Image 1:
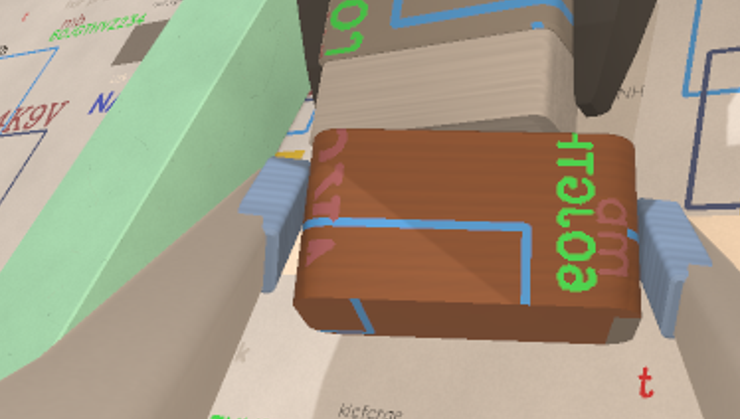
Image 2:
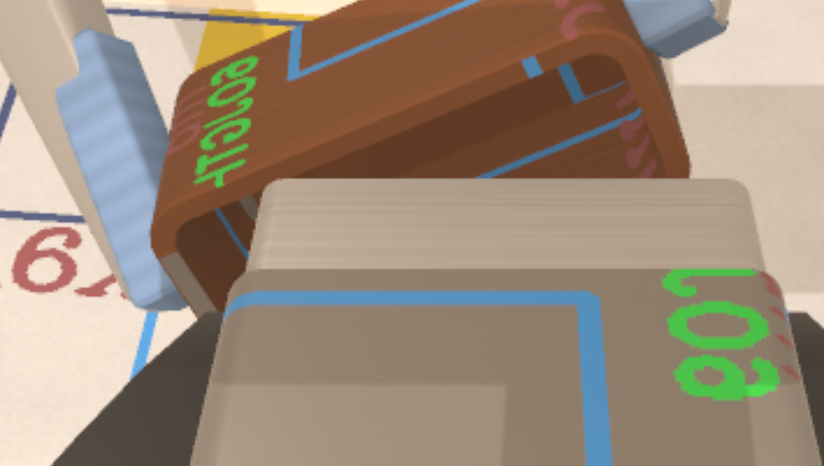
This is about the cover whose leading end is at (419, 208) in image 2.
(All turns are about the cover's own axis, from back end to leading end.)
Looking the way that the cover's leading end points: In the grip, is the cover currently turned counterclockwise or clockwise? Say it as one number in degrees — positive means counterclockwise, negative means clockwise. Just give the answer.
+7

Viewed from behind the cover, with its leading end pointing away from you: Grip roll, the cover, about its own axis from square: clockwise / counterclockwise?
Counterclockwise

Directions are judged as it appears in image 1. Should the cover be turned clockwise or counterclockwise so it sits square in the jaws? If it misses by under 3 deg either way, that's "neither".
Clockwise

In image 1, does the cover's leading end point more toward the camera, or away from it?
Away

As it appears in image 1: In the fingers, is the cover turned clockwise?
No
